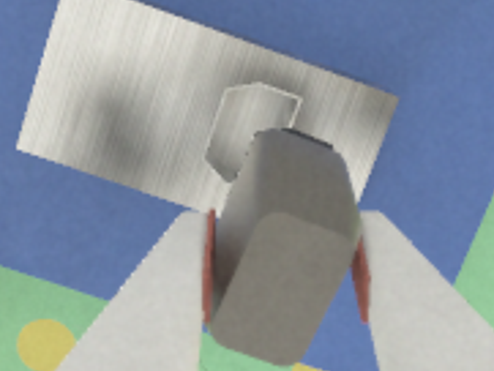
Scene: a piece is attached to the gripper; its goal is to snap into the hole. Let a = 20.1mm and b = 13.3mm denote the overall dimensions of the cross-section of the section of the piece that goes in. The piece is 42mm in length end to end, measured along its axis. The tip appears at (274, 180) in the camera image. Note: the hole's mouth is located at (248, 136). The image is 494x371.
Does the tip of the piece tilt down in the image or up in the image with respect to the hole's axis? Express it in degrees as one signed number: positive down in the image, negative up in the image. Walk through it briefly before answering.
Tip at (274, 180)
30 mm back along its center line: (279, 253)
If it were straight, that would be at (283, 226)
The difference has a component of 27.7 px down in the image
At about 6.53 px/mm, that's 27.7 / 6.53 = 4.2 mm
Its rear end leans asin(4.2 / 30) = 8° that way, so its tip points up in the image
=> -8

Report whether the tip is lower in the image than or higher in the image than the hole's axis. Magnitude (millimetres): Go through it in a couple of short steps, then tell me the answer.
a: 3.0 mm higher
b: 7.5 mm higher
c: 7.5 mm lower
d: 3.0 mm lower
Tip at (274, 180), hole at (248, 136)
Gap along the axis ≈ 26.4 mm
Pushed straight in, it lands at (269, 150)
Its miss has a component of 14.4 px down in the image
Scale that way ≈ 4.84 px/mm
Offset = 14.4 / 4.84 = 3.0 mm
=> d
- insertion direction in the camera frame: [-0.02, -0.27, 0.96]
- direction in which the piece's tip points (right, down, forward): [0.00, -0.41, 0.91]
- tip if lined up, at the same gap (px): (250, 163)
